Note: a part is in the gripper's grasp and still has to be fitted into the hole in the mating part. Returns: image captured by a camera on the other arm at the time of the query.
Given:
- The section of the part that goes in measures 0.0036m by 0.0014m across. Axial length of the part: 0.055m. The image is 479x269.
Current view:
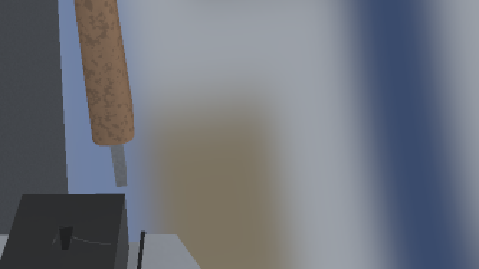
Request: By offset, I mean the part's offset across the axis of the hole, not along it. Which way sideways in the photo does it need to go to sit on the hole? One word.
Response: left

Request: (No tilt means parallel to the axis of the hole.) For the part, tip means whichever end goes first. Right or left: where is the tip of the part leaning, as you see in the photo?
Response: right

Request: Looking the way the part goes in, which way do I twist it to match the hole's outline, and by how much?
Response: Clockwise, 7°

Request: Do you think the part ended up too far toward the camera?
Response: No

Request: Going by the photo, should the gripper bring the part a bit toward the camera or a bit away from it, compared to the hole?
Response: A bit toward the camera, 5.8 mm.
